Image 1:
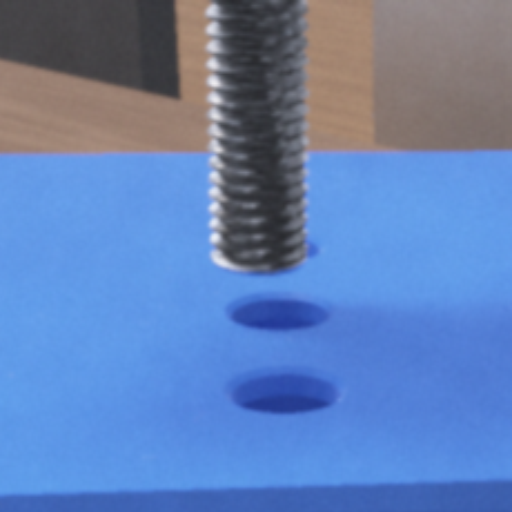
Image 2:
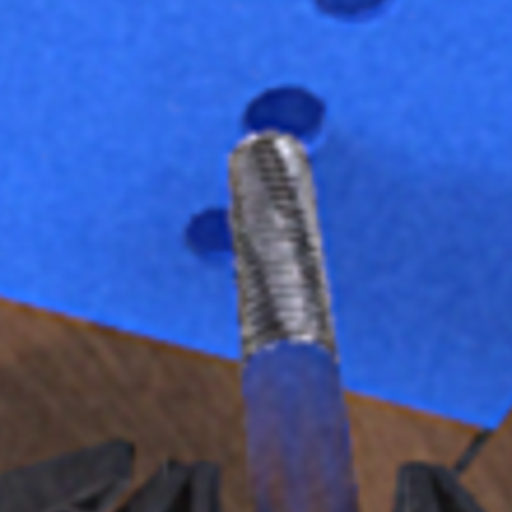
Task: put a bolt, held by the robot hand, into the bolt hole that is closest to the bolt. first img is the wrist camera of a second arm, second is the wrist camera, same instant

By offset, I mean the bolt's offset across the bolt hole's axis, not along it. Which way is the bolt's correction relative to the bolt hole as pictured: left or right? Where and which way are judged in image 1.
Right
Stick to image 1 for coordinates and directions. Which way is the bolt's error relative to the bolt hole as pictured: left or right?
Left
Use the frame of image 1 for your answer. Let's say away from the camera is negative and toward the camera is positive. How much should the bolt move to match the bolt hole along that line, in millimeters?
-2.3 mm
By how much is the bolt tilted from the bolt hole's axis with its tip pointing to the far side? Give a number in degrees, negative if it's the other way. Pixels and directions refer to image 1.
1
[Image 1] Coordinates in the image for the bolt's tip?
(259, 260)
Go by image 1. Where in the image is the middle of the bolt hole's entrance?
(280, 310)
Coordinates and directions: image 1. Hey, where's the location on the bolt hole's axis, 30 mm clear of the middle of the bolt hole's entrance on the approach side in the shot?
(273, 68)
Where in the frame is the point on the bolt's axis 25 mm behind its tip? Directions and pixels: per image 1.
(257, 53)
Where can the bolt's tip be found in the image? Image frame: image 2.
(268, 161)
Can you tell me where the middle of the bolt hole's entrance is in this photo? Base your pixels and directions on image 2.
(286, 122)
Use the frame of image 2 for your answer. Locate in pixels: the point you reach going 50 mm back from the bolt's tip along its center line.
(300, 467)
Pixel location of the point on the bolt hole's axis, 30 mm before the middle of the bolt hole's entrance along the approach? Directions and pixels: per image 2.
(301, 269)
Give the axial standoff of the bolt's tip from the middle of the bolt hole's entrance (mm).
7.3 mm
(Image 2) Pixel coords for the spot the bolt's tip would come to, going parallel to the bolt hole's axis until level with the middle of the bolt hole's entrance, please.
(265, 129)
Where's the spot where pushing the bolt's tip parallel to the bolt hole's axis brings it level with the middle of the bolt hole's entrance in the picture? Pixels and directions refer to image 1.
(261, 317)
